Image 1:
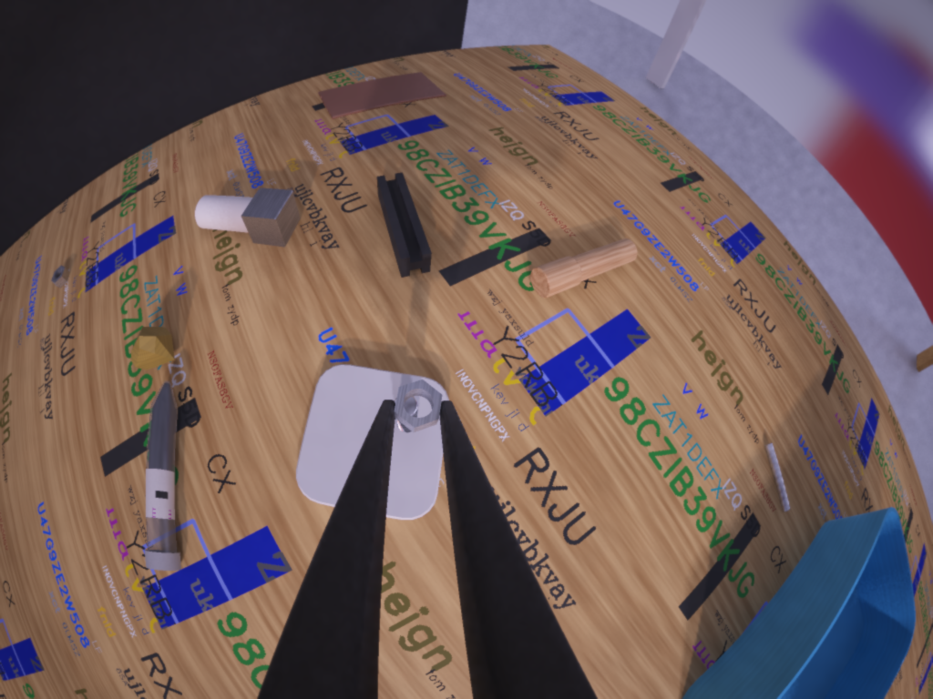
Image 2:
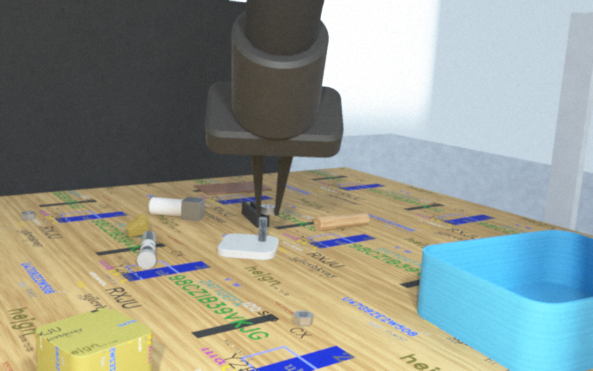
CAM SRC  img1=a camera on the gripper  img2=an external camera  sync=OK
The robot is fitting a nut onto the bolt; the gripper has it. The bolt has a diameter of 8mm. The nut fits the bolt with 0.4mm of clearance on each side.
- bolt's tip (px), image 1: (405, 405)
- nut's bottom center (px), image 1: (417, 409)
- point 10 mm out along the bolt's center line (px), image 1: (404, 395)
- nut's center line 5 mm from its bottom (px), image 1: (418, 404)
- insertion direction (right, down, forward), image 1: [-0.12, 0.43, 0.90]
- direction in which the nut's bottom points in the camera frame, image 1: [-0.17, 0.42, 0.89]
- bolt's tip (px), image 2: (263, 217)
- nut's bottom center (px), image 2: (267, 213)
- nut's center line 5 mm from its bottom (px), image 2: (267, 208)
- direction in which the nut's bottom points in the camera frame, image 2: [-0.10, 0.97, 0.21]
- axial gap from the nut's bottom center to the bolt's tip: 0.56 cm
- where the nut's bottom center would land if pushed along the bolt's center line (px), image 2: (267, 218)
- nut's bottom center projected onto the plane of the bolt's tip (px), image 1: (417, 414)
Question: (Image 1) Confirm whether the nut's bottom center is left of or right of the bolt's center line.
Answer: right
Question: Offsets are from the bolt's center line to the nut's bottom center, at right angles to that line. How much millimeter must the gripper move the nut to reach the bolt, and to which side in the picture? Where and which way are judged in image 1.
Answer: 3.7 mm to the left
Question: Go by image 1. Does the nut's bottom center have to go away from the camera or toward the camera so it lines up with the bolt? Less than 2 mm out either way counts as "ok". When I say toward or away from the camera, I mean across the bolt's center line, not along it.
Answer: away
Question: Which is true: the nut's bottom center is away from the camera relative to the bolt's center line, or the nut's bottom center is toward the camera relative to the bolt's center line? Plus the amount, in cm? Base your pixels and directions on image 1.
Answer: toward, 0.32 cm
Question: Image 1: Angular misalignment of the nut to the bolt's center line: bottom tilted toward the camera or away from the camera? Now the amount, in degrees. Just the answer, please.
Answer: 0 degrees
